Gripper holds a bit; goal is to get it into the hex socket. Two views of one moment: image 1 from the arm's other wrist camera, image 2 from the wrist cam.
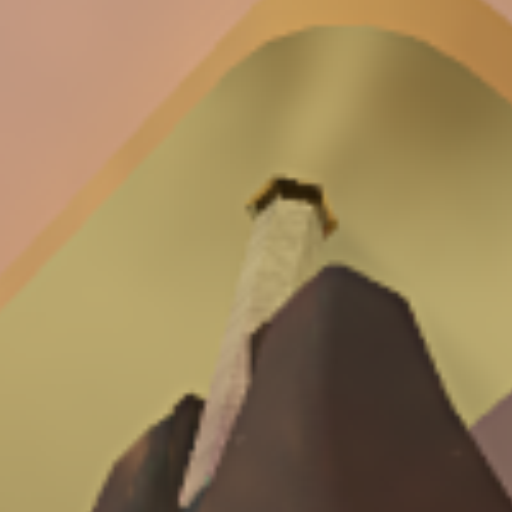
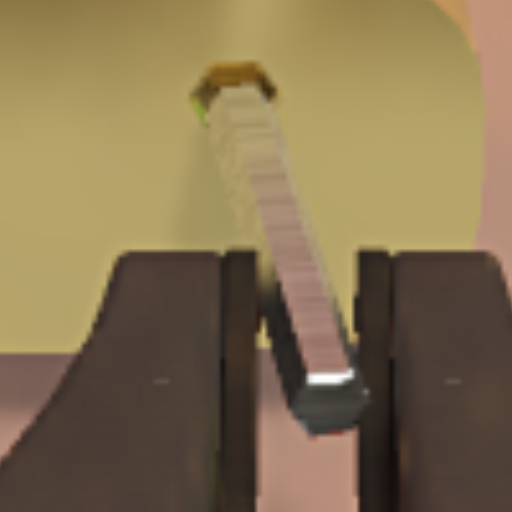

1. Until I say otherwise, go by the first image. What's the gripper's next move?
Tilt the bit's rear end 7 degrees to the far side, pivoting on its tip. Then guide it straight in.
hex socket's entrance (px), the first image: (291, 215)
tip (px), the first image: (290, 226)
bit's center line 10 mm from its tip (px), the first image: (271, 302)
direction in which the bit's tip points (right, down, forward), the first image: [0.12, -0.50, 0.86]
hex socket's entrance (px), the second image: (235, 99)
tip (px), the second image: (239, 111)
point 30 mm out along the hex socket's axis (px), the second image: (245, 370)
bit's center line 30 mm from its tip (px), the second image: (320, 373)
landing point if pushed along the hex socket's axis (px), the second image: (238, 100)
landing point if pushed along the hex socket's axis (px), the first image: (294, 213)
